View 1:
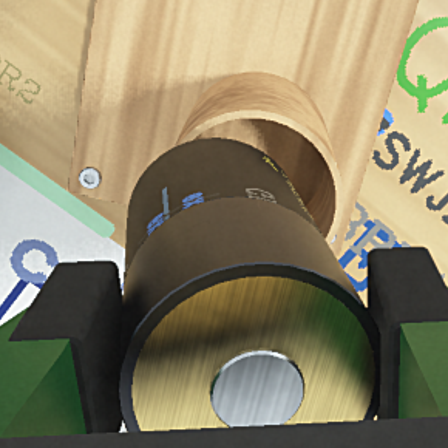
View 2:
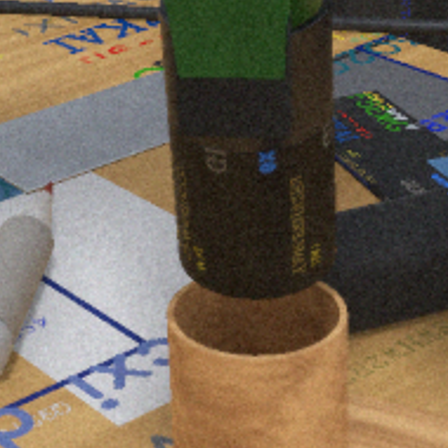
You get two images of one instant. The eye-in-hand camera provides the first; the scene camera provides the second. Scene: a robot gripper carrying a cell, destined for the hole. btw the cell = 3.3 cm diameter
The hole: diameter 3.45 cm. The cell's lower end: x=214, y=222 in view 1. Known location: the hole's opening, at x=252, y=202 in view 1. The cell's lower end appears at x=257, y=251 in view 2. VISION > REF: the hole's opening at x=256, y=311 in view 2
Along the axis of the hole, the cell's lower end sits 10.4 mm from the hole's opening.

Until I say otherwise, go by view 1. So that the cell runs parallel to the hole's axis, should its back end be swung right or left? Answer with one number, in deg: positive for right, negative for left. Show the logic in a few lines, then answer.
Tip at x=214, y=222
50 mm back along its center line: x=246, y=345
If it were straight, that would be at x=189, y=349
The difference has a component of 55.3 px right
At about 7.51 px/mm, that's 55.3 / 7.51 = 7.4 mm
Its back end leans asin(7.4 / 50) = 9° that way, so its tip points left
Answer: -9
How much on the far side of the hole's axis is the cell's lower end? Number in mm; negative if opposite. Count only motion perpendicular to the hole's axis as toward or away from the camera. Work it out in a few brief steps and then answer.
View 1: tip at x=214, y=222, hole at x=252, y=202
View 2: tip at x=257, y=251, hole at x=256, y=311
Let g be the gap along the axis, d the offset away from view 1's camera, and s the offset to the right in view 1
s ≈ -6.8 mm
In view 1 it looks 4.4 mm out along the axis: 0.31 g + 0.95 d + 0.07 s = 4.4
In view 2 it looks 12.5 mm out along the axis: 0.86 g + 0.16 d - 0.49 s = 12.5
Solving: g = 10.3 mm, d = 1.8 mm
Answer: 1.8
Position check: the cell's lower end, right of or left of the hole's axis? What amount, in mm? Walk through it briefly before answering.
Tip at x=214, y=222, hole at x=252, y=202
Gap along the axis ≈ 10.4 mm
Pushed straight in, it lands at x=218, y=204
Its miss has a component of 33.5 px left
Scale that way ≈ 4.91 px/mm
Offset = 33.5 / 4.91 = 6.8 mm
Answer: Left, 6.8 mm
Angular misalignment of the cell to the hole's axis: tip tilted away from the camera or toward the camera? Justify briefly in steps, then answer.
Tip at x=214, y=222
50 mm back along its center line: x=246, y=345
If it were straight, that would be at x=189, y=349
The difference has a component of 8.5 px toward the camera
At about 6.54 px/mm, that's 8.5 / 6.54 = 1.3 mm
Its back end leans asin(1.3 / 50) = 1° that way, so its tip points away from the camera
Answer: Away
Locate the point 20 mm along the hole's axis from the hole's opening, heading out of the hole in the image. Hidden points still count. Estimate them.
x=249, y=237
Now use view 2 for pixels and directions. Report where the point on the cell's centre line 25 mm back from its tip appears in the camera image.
x=252, y=154
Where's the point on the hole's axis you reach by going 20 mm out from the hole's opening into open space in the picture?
x=253, y=227
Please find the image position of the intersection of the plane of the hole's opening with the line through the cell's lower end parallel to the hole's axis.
x=258, y=294
